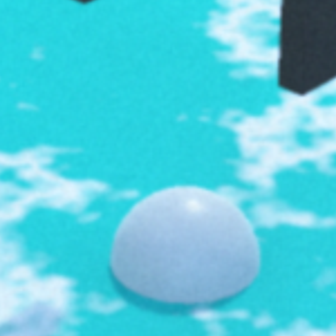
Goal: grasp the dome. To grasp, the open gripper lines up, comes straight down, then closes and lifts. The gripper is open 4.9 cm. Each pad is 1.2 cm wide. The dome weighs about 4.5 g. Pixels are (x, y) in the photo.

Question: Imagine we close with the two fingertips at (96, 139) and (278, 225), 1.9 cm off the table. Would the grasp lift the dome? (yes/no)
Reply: no
